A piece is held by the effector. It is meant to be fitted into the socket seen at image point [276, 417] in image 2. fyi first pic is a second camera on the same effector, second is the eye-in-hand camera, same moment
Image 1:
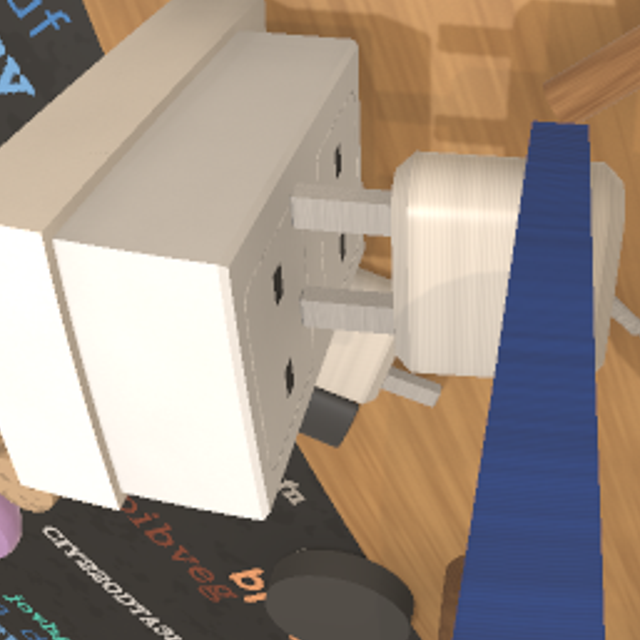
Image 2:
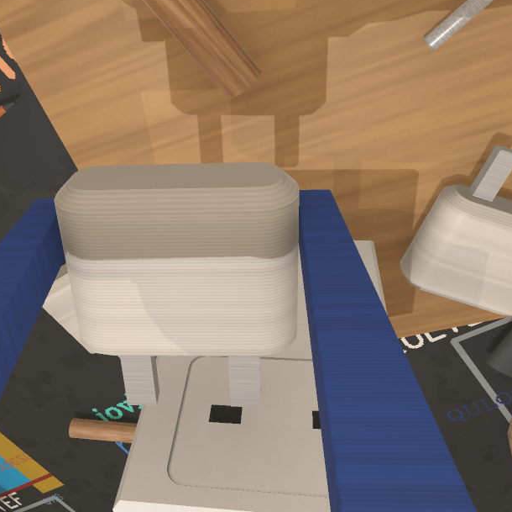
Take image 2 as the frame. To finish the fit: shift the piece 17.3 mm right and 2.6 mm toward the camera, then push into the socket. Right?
No. Tilt the piece's tail end 3 degrees toward the camera, pivoting on its tip. Turn it 4 degrees clockwise, as seen from its tail end. Then make that move, and slide it straight in.
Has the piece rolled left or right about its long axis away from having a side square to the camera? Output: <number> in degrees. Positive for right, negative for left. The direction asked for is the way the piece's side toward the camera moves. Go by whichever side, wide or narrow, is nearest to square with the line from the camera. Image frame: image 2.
-9
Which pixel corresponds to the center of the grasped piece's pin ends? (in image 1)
x=297, y=257
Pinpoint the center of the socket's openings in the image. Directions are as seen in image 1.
x=283, y=333
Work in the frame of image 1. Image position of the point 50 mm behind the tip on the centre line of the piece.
x=592, y=277
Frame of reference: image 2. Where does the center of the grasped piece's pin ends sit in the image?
x=194, y=400
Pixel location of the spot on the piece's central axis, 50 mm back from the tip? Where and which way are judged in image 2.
x=176, y=192
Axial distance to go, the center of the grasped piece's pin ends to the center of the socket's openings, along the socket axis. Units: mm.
4.0 mm
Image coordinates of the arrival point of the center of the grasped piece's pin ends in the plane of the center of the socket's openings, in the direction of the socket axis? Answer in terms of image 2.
x=196, y=413
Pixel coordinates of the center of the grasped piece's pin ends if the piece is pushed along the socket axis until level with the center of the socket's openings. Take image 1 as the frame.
x=274, y=254
